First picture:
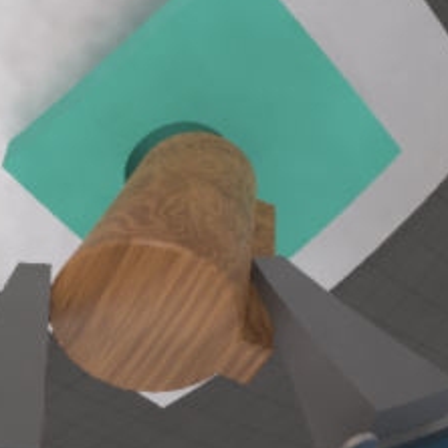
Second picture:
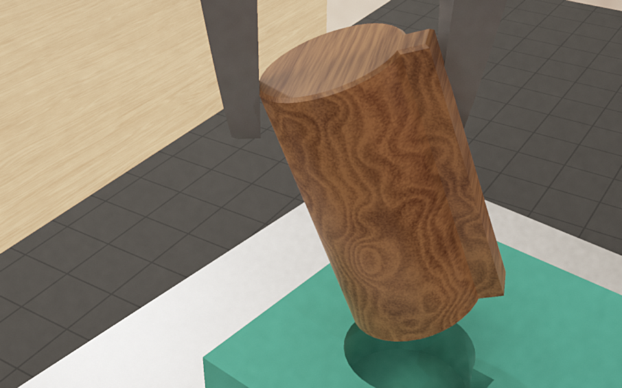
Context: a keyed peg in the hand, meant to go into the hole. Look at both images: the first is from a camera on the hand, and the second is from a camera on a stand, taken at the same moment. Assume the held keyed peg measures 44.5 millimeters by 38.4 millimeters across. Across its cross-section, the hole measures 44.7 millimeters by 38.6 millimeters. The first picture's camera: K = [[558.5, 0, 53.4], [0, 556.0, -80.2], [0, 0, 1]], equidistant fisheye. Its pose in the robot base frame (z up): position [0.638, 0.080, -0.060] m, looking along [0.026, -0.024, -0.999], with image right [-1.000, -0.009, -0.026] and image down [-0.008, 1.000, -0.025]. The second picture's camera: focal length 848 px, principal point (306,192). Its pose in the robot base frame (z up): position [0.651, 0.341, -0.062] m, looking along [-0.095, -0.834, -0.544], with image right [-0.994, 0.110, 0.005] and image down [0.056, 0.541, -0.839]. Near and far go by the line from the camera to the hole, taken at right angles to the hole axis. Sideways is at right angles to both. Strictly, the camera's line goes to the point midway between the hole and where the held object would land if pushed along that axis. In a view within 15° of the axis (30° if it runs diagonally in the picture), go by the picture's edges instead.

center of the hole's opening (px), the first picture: (180,173)
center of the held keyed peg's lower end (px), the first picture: (195,188)
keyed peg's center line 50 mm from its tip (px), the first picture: (167,262)
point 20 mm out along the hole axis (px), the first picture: (191,198)
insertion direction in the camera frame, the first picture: [0.03, 0.02, 1.00]
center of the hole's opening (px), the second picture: (409,348)
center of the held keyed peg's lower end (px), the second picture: (416,295)
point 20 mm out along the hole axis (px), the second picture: (414,295)
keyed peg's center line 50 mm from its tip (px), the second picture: (363,150)
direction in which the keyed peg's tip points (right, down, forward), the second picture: [0.34, 0.81, 0.48]
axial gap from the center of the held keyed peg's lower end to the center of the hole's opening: 17.8 mm
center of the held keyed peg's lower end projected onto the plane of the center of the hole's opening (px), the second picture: (412,342)
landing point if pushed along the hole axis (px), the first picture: (184,166)
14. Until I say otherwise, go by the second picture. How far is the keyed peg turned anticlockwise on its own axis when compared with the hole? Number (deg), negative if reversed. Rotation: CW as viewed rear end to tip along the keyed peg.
+26
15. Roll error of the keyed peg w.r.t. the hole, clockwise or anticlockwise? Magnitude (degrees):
anticlockwise, 26°
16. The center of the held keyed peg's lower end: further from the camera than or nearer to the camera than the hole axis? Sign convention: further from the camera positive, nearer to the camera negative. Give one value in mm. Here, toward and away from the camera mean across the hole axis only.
+2.9
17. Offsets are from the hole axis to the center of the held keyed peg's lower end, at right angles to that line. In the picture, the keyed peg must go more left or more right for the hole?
More left
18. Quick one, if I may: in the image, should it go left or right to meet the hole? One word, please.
left
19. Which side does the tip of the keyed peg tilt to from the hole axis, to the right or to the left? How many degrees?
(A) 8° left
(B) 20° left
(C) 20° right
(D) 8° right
C
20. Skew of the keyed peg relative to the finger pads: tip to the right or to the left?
right
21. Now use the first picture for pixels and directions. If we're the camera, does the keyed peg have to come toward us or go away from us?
away from us
